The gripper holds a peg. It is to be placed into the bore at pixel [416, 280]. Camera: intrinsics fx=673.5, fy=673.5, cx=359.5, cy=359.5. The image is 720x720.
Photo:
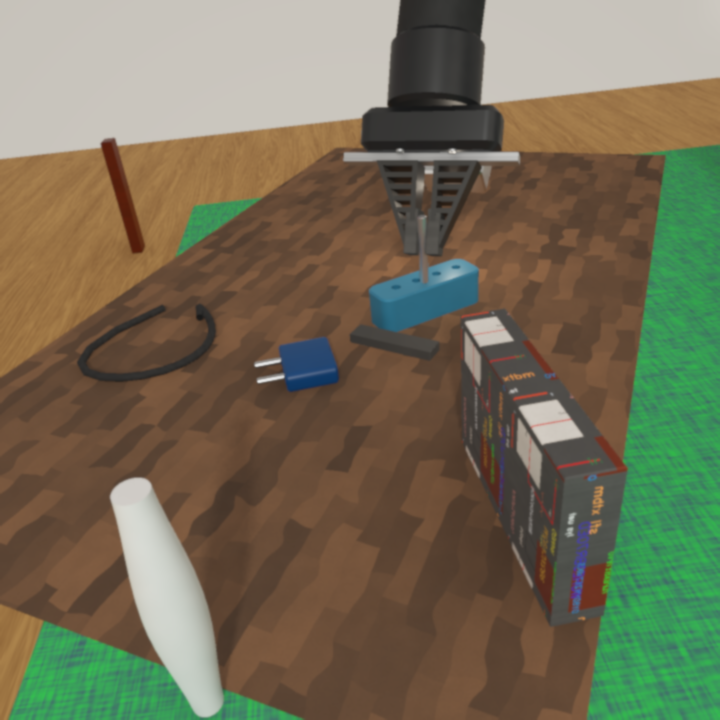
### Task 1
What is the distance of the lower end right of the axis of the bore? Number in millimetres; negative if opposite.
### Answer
5.3
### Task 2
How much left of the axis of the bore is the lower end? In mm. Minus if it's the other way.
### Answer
-5.3
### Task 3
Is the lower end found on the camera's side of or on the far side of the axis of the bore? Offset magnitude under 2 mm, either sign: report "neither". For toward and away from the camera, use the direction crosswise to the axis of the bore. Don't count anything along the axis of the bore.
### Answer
camera's side
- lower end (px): (424, 282)
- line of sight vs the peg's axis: 64°
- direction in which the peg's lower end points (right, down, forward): [0.09, 0.85, 0.53]
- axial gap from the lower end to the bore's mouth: 1.3 mm
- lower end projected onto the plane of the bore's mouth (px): (424, 283)
